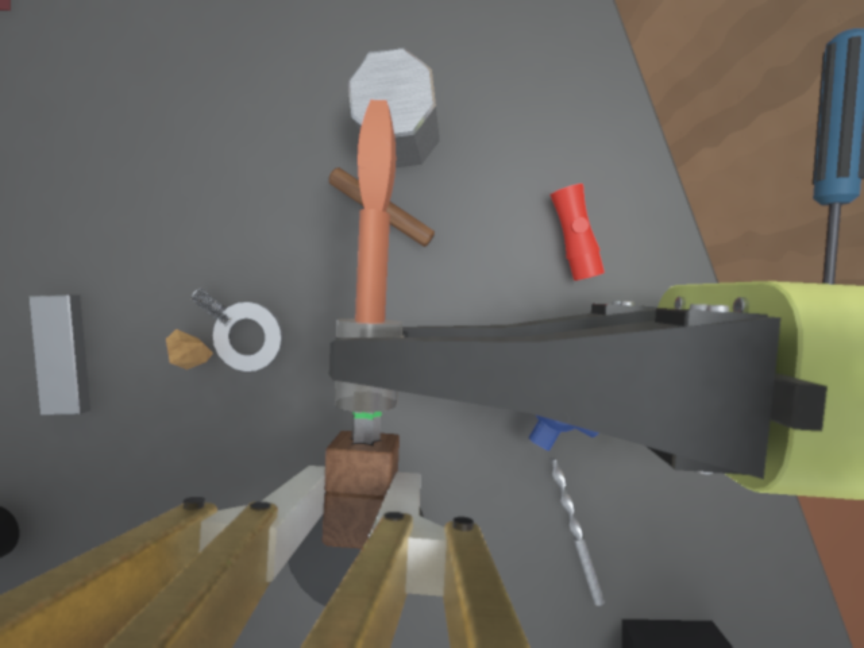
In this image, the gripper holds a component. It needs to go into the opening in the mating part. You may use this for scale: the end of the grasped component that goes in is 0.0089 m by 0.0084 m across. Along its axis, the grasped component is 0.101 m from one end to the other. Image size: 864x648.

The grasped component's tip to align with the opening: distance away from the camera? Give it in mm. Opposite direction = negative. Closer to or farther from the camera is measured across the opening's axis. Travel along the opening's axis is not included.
0.0

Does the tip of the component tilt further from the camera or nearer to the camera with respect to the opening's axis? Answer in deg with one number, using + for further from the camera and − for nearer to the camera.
0

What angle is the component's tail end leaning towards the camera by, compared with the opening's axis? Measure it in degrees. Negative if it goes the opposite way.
0
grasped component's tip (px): [364, 440]
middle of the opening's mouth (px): [364, 440]
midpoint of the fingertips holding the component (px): [348, 349]
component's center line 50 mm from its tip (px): [372, 278]
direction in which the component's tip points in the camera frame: [-0.05, 1.00, 0.07]
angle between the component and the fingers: 90°

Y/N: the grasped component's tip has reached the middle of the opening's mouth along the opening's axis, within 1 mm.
yes
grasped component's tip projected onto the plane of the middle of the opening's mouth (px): [364, 440]
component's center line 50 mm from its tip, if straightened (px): [372, 278]
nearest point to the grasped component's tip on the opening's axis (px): [364, 440]
